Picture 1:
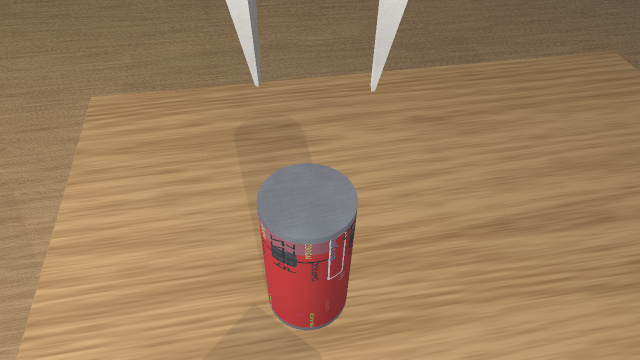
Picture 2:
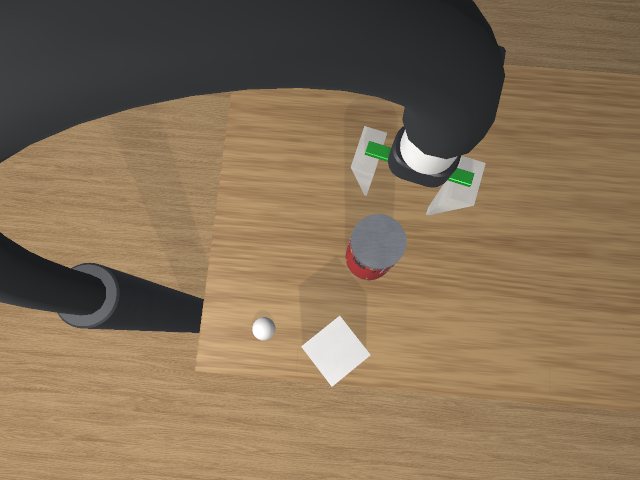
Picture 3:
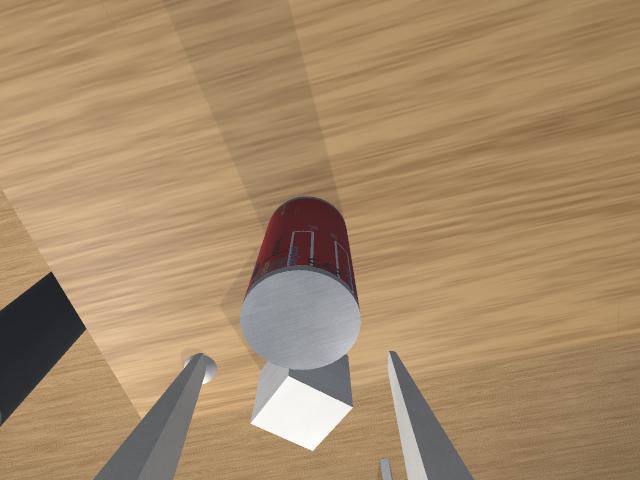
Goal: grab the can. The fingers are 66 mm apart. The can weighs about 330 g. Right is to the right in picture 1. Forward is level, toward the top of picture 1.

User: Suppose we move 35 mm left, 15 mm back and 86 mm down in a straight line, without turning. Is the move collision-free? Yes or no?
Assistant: No
